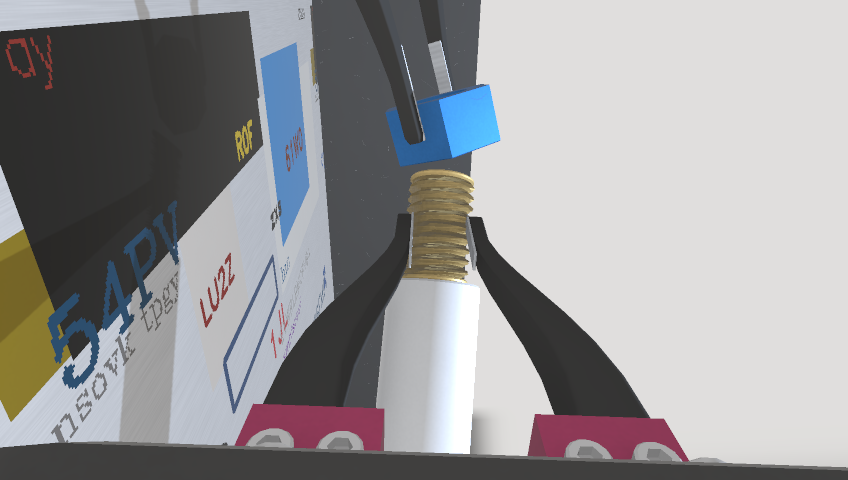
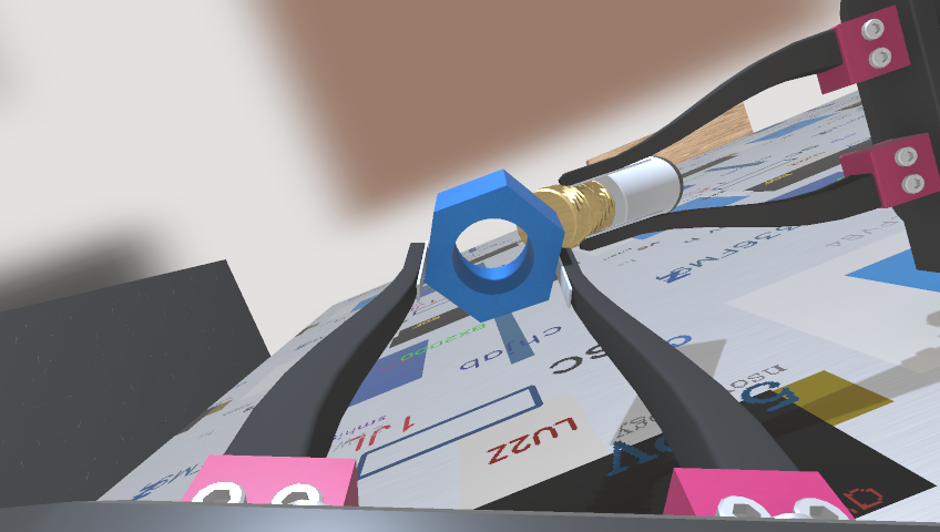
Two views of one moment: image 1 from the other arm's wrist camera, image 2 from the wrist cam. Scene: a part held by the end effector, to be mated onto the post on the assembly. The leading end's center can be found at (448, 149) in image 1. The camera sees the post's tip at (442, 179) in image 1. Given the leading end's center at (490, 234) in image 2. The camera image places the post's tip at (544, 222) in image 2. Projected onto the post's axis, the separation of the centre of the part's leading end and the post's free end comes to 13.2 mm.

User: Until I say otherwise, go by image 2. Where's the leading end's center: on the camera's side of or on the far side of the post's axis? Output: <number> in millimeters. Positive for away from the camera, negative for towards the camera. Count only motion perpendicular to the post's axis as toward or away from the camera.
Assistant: 9.9
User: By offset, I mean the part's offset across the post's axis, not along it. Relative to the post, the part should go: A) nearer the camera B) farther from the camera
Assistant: A
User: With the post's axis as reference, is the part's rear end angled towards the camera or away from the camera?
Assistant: Towards
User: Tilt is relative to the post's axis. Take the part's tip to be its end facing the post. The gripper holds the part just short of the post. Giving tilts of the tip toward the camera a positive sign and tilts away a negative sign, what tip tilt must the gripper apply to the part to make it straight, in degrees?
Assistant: +29°
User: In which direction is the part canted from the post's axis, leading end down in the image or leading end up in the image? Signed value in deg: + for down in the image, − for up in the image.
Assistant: -20
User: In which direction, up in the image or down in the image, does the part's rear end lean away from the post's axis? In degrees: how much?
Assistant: Down, 20 degrees
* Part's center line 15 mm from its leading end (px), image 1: (437, 103)
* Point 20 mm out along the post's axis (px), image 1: (447, 117)
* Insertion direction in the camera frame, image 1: [-0.08, 0.98, -0.18]
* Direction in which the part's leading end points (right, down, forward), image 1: [0.25, 0.92, 0.31]
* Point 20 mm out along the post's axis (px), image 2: (509, 234)
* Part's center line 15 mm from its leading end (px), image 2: (492, 254)
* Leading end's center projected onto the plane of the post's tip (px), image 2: (514, 226)
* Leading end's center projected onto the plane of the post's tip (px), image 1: (445, 188)
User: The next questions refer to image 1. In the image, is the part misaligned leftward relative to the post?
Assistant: No
